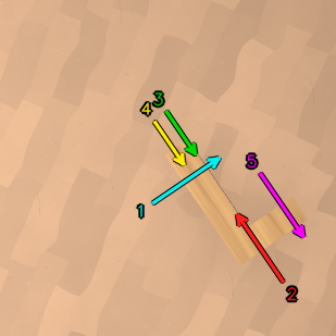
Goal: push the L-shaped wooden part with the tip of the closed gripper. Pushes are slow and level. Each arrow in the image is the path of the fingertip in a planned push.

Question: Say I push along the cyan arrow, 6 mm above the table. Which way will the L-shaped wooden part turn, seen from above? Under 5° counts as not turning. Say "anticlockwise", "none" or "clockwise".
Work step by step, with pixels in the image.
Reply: The push goes from [153, 202] to [218, 158].
In the image, it goes mostly right.
The center of mass is at [233, 209].
The push's line passes above the center of mass.
Pushing right, above the center of mass, turns it clockwise.
Answer: clockwise
